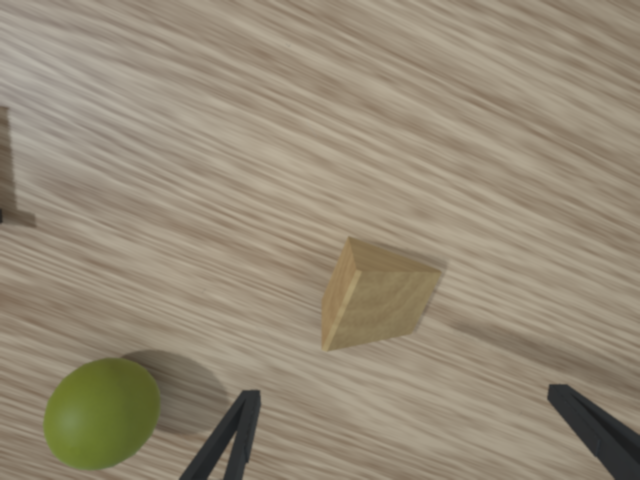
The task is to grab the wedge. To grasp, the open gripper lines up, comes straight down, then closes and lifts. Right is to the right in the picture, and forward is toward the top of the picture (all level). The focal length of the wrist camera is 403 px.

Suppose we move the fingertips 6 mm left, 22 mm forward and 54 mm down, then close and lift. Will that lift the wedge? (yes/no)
no
